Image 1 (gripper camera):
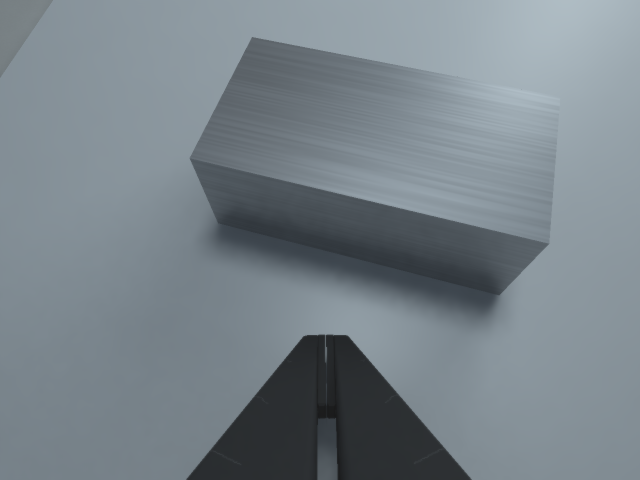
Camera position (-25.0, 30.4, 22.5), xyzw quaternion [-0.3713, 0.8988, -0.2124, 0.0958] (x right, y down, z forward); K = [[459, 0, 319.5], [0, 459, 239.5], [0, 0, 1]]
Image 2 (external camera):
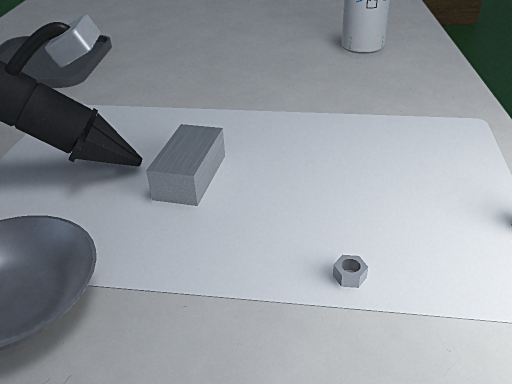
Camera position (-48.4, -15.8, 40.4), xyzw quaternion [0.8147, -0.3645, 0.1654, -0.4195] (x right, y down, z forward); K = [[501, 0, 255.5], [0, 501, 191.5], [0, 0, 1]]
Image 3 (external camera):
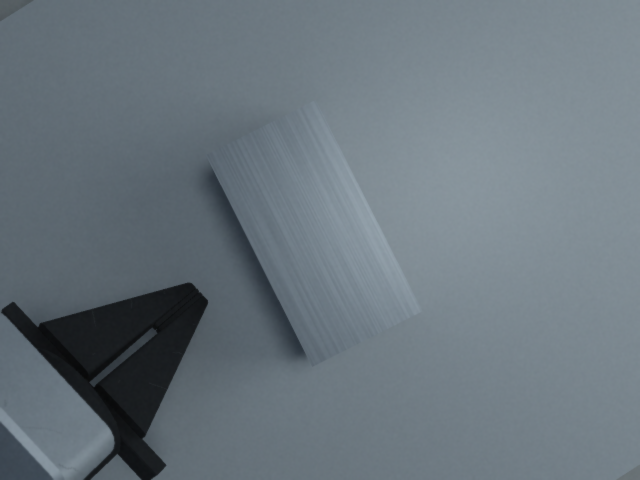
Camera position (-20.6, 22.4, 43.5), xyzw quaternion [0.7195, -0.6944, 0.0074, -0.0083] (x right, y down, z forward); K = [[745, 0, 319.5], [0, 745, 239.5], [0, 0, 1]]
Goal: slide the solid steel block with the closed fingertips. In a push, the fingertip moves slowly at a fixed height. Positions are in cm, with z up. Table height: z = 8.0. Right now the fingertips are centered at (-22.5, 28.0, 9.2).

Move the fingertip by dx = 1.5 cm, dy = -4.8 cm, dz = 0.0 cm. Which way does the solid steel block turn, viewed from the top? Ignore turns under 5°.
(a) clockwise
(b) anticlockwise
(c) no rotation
b

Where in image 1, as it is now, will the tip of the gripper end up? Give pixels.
(393, 209)

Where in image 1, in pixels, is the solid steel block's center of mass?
(374, 165)

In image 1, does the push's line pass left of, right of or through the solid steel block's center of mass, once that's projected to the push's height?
Right of it

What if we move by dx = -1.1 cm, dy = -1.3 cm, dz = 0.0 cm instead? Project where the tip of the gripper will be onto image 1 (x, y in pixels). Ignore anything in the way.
(383, 335)

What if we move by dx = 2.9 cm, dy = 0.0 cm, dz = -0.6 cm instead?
(263, 283)
